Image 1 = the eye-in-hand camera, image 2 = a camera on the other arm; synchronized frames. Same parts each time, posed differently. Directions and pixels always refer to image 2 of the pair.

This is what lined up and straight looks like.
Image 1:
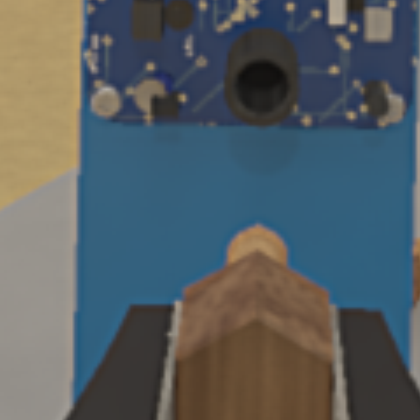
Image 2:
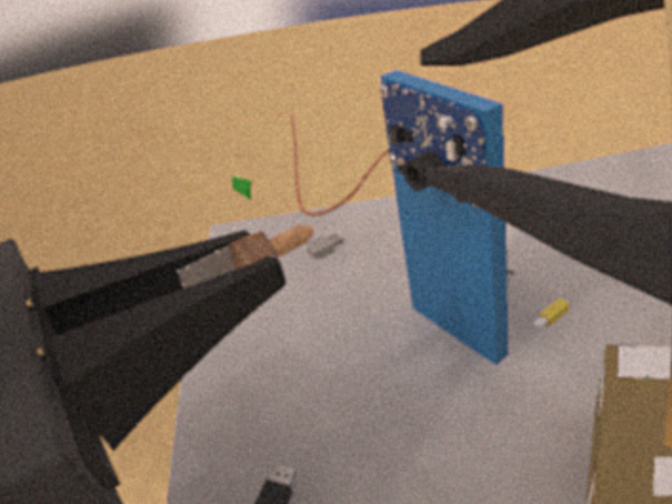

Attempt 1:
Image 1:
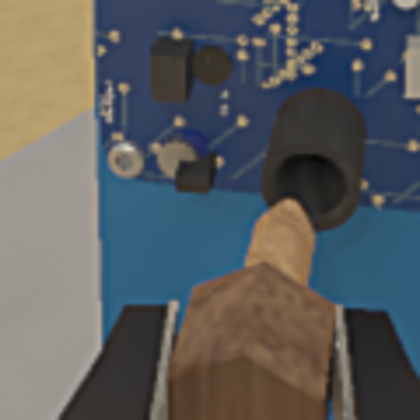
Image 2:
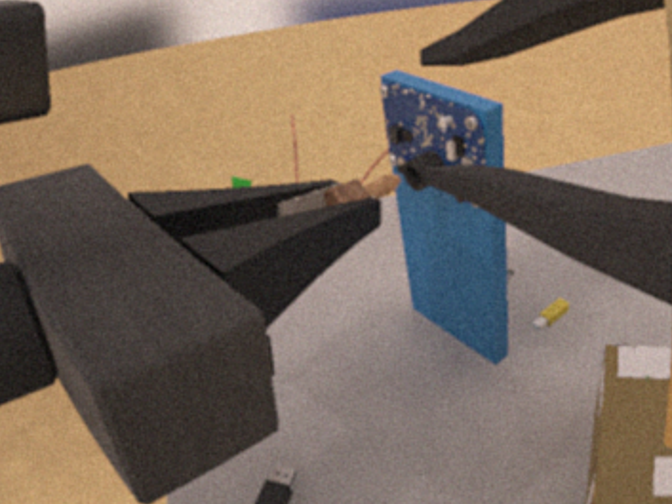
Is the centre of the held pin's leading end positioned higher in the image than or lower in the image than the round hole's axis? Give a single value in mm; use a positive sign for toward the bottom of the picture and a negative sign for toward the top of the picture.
-2.5

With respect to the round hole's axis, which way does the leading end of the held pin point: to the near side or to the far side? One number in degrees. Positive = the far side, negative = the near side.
0

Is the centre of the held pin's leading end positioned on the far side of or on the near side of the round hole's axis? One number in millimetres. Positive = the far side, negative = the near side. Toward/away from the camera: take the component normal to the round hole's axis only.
1.1
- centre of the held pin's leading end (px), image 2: (398, 178)
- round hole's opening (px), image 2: (412, 176)
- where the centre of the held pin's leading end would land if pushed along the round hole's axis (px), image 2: (409, 172)
